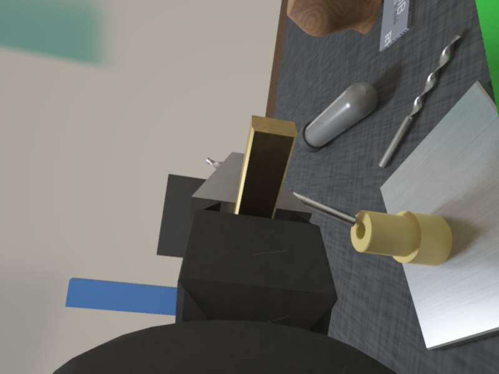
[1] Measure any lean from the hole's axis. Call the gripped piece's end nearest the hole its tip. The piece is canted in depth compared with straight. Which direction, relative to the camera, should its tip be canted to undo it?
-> Away from the camera
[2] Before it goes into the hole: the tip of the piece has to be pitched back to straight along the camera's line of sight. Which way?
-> Away from the lens
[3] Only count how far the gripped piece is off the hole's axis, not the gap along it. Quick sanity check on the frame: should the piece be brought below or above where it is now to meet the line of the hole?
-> Below
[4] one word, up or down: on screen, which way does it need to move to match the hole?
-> down
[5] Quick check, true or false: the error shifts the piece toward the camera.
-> False
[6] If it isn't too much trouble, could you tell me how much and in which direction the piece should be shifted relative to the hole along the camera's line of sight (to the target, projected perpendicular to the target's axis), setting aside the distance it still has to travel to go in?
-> 3 mm toward the camera
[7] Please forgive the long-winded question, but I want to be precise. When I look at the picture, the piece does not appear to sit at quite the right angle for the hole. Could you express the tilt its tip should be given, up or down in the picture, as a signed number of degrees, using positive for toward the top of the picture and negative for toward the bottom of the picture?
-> +16°
